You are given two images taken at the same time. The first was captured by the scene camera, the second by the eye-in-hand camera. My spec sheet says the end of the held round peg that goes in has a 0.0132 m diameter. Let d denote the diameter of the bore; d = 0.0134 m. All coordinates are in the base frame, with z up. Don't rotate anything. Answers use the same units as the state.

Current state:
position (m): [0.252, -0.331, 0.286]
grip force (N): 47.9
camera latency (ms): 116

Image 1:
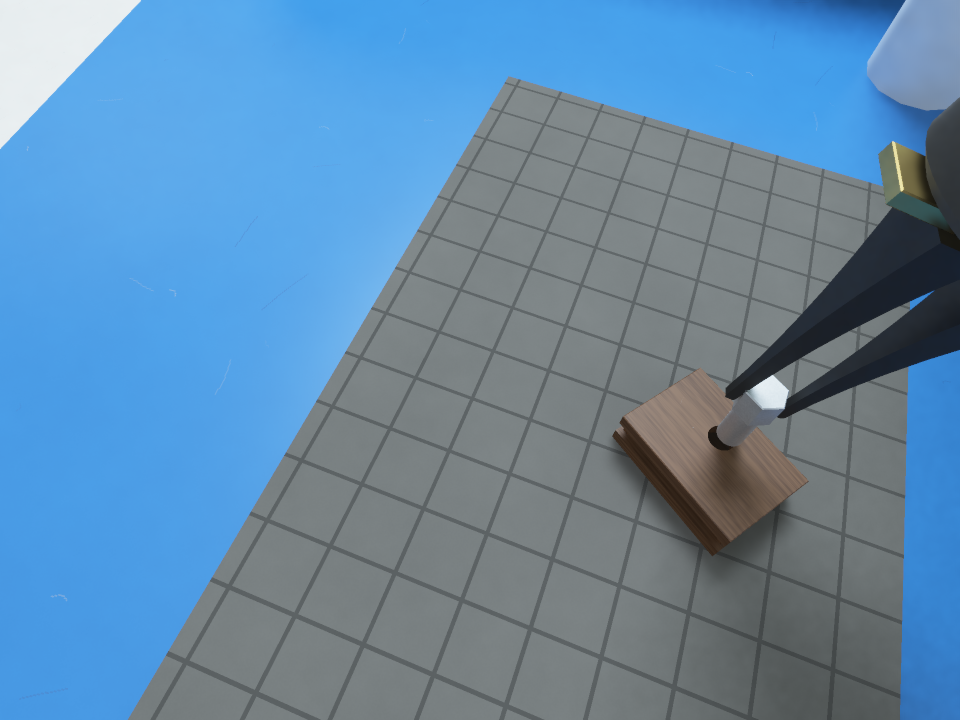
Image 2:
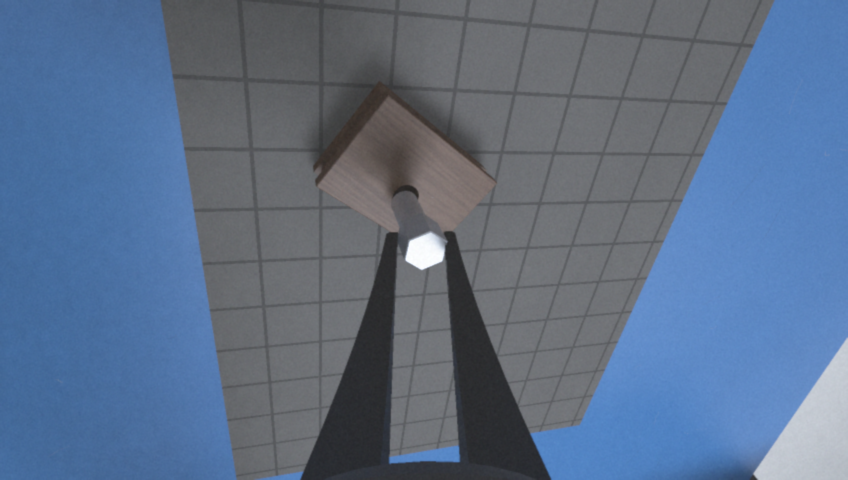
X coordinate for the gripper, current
0.252
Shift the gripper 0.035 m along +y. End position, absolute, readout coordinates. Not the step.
[0.252, -0.296, 0.286]
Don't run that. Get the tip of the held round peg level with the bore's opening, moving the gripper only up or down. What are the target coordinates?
[0.252, -0.331, 0.281]
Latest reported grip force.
47.9 N
